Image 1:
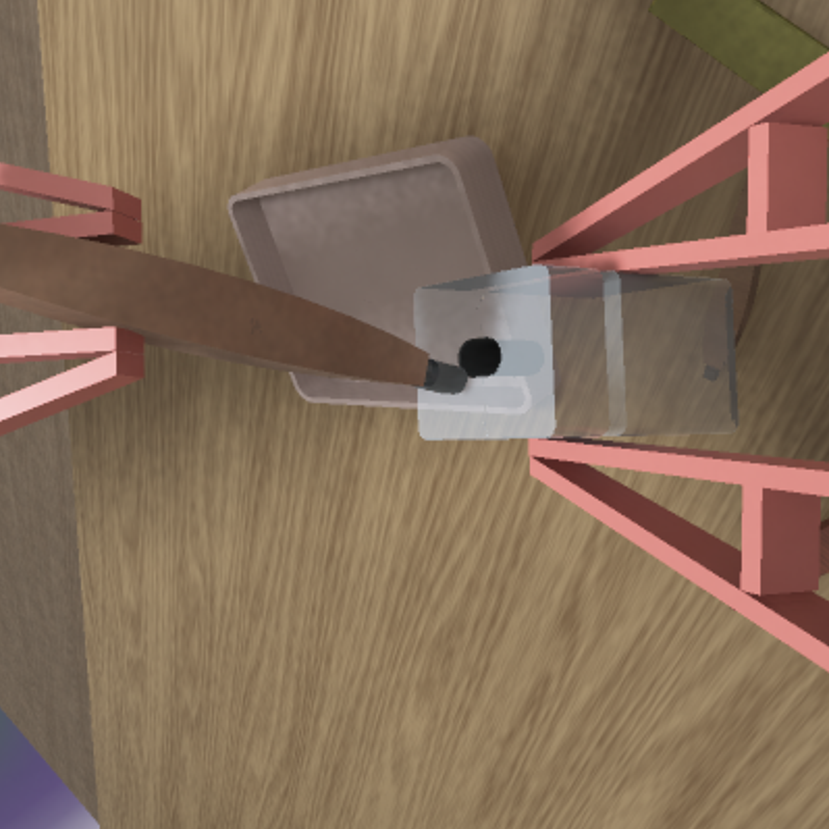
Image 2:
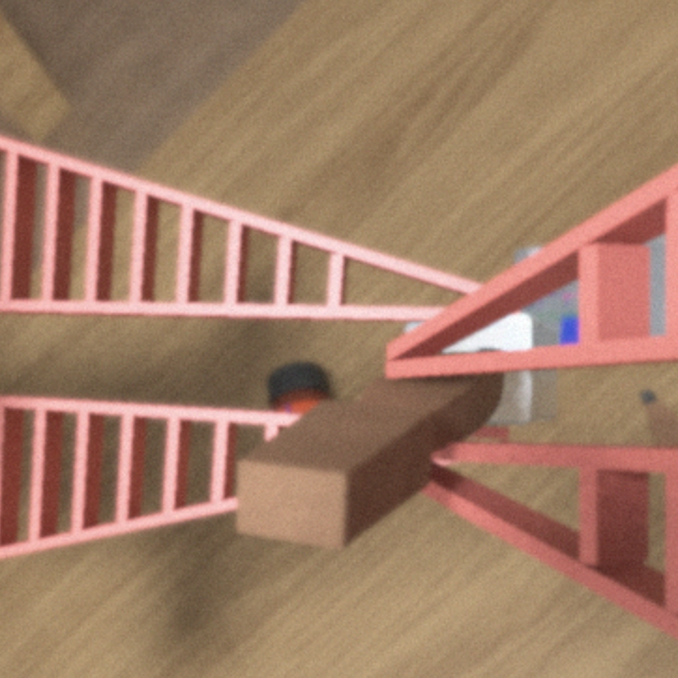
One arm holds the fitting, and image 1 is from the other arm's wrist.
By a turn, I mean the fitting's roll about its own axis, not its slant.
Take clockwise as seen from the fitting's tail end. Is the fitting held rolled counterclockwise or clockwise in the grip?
Clockwise
